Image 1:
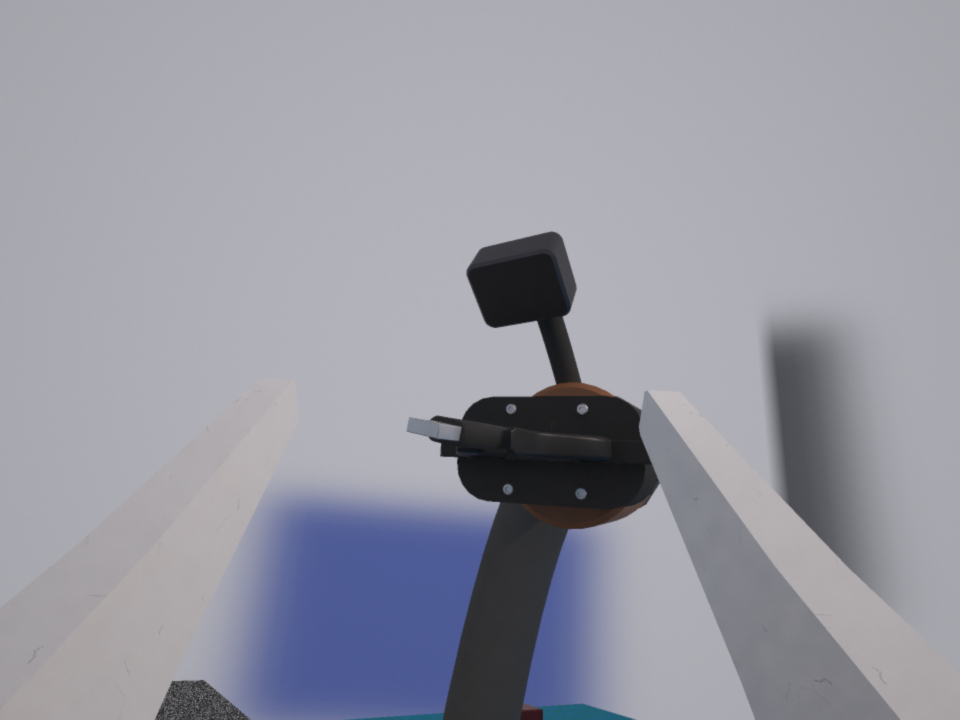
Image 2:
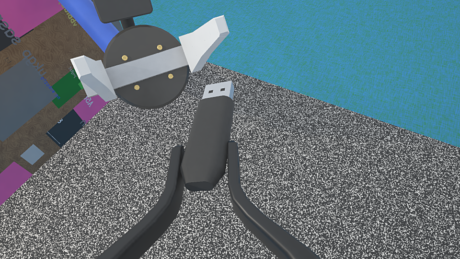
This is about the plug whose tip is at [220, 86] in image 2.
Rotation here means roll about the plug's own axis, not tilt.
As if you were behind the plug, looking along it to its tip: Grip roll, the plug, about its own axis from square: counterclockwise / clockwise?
Counterclockwise
